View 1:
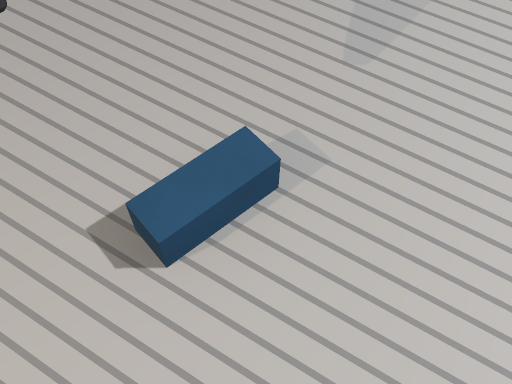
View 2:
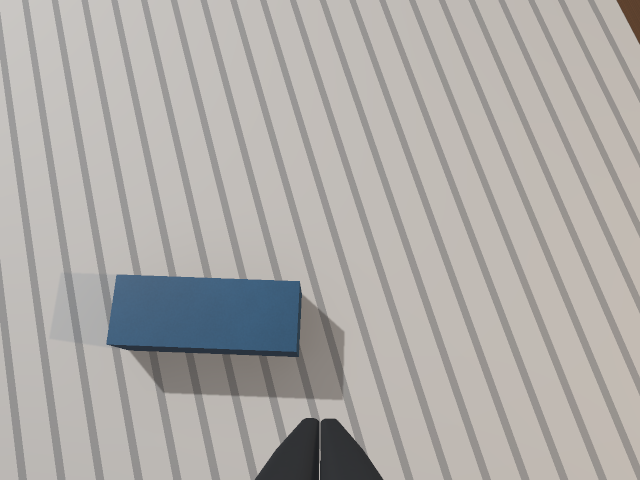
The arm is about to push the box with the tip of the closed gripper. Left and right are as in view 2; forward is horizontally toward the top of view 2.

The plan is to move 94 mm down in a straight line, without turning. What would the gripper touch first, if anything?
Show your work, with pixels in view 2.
Path of the gripper's tip: [320, 434] to [320, 420]
Height above the table: 131 mm to 37 mm
Nothing is in the way.
Answer: Nothing
